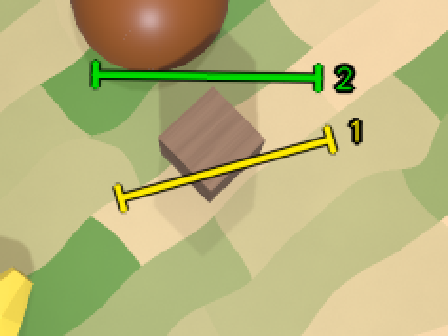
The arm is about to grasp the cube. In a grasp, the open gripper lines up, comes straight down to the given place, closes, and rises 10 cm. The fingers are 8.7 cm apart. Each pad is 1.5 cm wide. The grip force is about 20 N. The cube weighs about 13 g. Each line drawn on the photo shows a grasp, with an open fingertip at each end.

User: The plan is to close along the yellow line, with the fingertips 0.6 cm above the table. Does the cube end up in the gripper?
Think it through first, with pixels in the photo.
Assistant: Open fingertips: (120, 198) and (330, 139)
Way in: clear.
The fingers overlap it by 2.3 cm from their tips.
Width at the pads: 3.3 cm
Once gripped, the pads press on it about 10° from head-on.
Weight: about 13 g
Center of mass: (210, 146), 0.9 cm horizontally from the middle of where it's gripped
The pads can hold that.
Answer: Yes.
